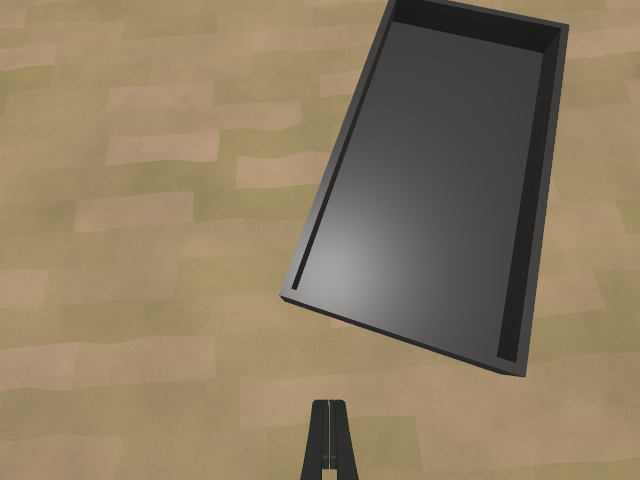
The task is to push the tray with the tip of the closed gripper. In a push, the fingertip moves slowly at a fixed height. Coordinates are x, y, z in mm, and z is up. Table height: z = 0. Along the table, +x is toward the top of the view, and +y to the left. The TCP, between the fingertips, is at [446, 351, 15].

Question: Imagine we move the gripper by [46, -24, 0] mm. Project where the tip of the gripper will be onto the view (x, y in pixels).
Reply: [385, 283]

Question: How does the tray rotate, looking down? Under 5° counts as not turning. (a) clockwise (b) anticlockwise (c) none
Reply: c
